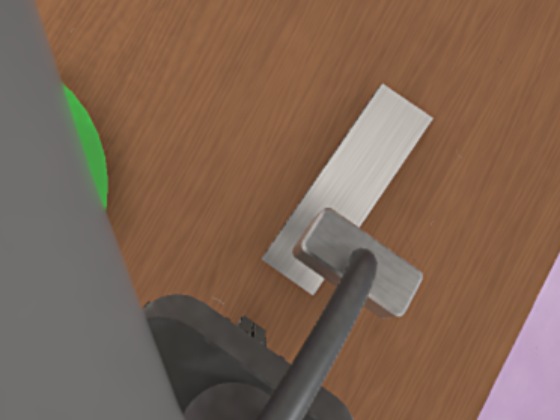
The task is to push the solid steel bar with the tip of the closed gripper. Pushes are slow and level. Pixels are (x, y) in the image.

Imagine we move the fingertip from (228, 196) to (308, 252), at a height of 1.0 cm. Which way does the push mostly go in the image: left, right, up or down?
right

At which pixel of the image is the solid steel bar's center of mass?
(346, 188)

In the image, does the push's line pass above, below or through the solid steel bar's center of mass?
Below it

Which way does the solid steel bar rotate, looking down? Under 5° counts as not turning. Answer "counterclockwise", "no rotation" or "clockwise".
counterclockwise
